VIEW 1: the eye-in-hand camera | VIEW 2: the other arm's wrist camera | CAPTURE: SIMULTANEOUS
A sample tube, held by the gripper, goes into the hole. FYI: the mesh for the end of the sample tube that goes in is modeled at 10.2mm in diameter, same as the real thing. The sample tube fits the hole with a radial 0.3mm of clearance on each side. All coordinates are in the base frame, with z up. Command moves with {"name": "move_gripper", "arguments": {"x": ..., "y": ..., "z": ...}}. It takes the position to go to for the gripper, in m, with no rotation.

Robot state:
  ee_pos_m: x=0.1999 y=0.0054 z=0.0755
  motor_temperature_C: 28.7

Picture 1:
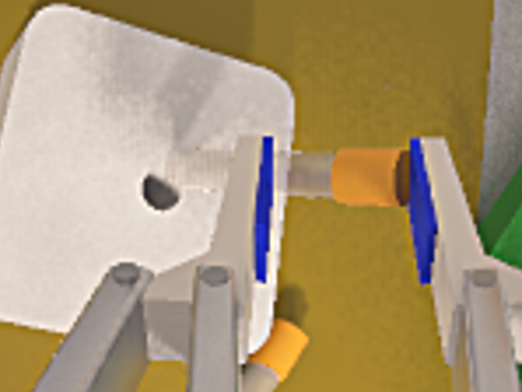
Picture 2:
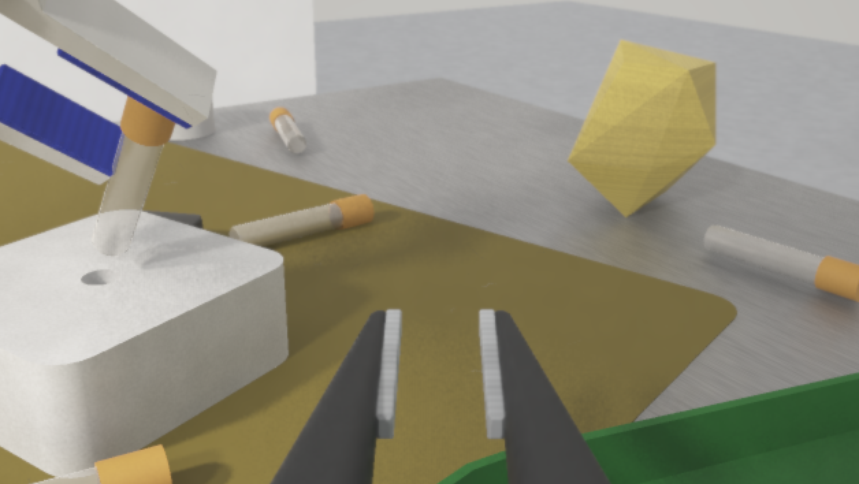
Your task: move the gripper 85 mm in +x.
{"name": "move_gripper", "arguments": {"x": 0.2849, "y": 0.0054, "z": 0.0755}}
